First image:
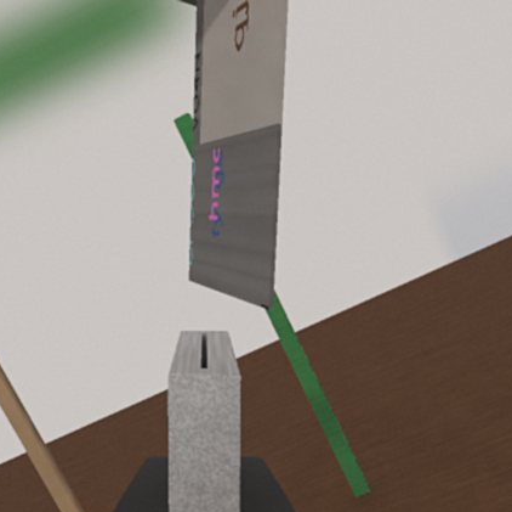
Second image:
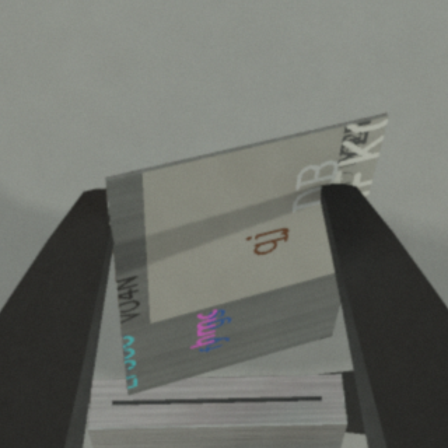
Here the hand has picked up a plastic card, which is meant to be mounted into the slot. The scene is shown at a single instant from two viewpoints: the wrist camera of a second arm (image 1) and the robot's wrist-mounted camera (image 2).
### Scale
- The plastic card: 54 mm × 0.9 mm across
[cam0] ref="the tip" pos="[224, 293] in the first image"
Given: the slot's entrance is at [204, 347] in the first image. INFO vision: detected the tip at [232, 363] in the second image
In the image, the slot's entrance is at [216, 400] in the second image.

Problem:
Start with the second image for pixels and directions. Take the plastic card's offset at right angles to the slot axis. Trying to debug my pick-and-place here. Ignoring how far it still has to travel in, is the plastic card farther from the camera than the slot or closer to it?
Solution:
Farther
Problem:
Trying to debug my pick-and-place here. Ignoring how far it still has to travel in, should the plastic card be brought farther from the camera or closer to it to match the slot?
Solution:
Closer
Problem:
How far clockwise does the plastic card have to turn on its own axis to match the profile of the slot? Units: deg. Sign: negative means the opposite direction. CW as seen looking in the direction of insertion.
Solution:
17
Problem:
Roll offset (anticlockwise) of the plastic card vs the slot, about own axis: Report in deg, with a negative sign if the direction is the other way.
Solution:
17
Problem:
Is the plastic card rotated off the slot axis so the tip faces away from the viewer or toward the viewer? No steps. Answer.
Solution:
toward
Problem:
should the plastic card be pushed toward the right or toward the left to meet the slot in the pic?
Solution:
toward the left
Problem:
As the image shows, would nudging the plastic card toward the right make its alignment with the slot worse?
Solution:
Yes
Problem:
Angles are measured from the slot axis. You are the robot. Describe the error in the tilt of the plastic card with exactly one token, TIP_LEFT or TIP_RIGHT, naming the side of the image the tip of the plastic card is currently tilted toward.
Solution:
TIP_LEFT
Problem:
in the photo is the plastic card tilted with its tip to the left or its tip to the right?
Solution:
left
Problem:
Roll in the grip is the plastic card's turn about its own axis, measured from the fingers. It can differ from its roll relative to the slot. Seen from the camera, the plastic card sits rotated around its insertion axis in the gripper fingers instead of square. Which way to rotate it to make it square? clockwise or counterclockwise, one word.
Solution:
clockwise
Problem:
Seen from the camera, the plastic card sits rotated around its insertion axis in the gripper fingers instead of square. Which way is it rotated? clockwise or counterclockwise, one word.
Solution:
counterclockwise
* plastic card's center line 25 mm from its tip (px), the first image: [228, 174]
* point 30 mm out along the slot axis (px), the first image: [204, 211]
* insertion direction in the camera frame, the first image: [0.00, 0.99, 0.14]
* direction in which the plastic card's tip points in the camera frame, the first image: [-0.03, 0.98, 0.18]
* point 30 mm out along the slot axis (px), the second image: [215, 349]
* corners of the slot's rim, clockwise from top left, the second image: [115, 400], [317, 395], [318, 401], [115, 405]
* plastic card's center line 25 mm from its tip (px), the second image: [237, 313]
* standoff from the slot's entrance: 12.4 mm
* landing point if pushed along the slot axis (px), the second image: [232, 384]
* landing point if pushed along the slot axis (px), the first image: [224, 350]
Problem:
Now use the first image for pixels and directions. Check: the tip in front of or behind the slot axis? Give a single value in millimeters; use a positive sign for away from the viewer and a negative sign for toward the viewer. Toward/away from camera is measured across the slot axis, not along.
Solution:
-4.2
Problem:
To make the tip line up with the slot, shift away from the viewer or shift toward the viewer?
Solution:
away
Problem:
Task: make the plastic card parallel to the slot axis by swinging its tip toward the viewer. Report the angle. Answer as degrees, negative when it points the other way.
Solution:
2
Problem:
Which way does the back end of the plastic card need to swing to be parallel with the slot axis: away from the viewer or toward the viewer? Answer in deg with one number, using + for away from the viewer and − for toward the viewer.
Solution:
2
